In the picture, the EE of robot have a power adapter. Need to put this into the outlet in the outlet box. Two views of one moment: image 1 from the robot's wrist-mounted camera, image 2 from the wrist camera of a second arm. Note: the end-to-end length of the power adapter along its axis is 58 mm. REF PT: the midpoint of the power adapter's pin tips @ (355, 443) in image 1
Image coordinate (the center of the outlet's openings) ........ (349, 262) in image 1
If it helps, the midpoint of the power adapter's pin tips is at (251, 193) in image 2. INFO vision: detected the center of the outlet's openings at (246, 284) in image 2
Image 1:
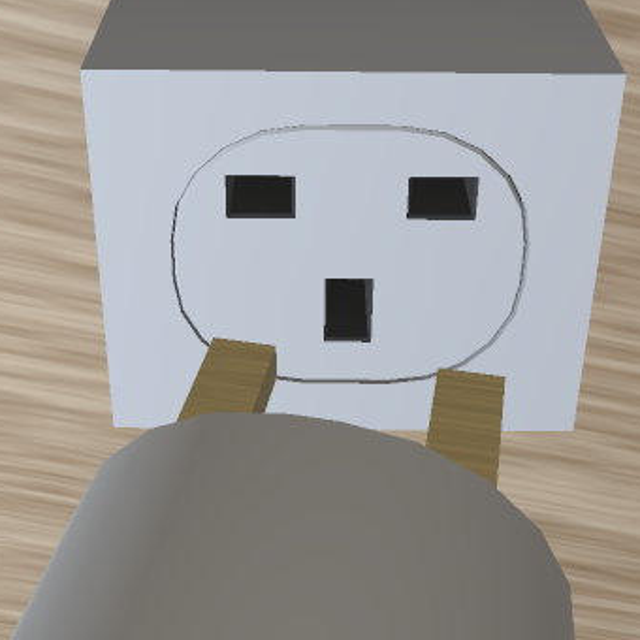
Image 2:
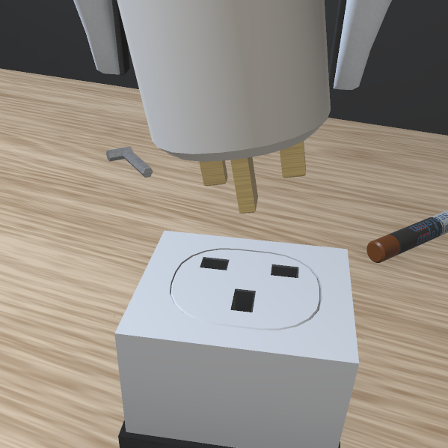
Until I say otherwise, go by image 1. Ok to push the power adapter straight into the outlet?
No. Tilt the power adapter's rear end 11.5° to the right, pivoting on its tip. Then slide it straight in.
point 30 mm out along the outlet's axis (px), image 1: (357, 440)
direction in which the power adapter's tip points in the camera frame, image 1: [0.20, -0.43, 0.88]
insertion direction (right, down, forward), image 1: [0.00, -0.44, 0.90]
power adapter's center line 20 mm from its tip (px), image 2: (240, 118)
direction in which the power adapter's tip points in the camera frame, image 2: [0.17, 0.83, 0.53]
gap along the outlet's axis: 29.9 mm
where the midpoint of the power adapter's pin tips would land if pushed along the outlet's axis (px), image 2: (245, 285)
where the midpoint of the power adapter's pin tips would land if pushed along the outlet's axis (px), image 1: (348, 265)
